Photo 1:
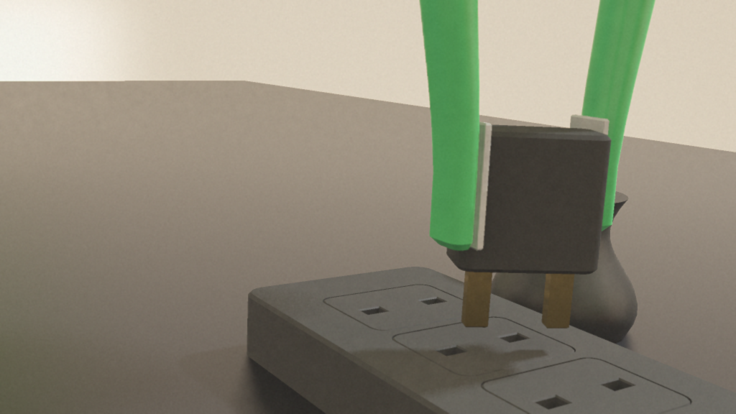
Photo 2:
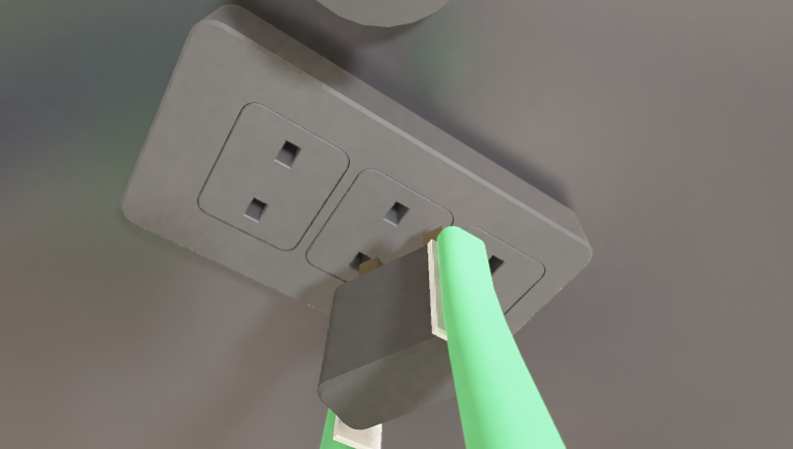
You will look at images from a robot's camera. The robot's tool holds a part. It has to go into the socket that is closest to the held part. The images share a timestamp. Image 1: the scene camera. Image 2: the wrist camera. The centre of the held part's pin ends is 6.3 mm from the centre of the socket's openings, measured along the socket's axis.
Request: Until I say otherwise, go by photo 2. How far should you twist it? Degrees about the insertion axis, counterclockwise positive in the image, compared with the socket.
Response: +27
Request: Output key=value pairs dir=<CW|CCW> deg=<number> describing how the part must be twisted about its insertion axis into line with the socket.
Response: dir=CCW deg=27
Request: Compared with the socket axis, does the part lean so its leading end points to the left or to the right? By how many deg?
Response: 0°
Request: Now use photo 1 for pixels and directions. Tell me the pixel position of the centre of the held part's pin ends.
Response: [514, 326]
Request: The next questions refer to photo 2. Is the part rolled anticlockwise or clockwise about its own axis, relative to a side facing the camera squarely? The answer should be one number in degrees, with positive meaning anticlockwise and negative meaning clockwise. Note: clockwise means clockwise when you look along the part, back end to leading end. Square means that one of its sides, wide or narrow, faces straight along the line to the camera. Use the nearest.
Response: 30
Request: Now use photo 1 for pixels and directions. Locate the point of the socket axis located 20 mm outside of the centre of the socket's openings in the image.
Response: [488, 272]
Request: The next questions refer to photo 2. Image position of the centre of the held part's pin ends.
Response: [403, 249]
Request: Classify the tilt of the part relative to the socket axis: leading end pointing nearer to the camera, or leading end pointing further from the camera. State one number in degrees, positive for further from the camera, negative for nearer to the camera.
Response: 0
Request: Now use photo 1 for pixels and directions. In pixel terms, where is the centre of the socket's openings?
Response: [483, 343]
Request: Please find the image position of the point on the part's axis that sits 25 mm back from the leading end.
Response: [523, 234]
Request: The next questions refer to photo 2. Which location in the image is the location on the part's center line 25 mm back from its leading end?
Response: [402, 304]
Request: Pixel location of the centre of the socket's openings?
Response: [377, 239]
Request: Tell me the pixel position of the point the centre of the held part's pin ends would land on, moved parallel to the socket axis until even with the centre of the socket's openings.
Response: [403, 237]
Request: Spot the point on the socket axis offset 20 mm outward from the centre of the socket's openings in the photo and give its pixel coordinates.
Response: [374, 279]
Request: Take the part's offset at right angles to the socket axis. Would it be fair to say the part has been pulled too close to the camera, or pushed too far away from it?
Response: pulled
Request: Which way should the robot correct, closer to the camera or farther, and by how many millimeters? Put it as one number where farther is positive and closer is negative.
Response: +1.0 mm
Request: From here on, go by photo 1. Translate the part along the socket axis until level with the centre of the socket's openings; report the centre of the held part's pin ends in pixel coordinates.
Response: [513, 348]
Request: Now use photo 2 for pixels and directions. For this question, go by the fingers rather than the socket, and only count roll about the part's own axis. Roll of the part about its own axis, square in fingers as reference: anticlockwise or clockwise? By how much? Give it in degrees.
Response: clockwise, 27°
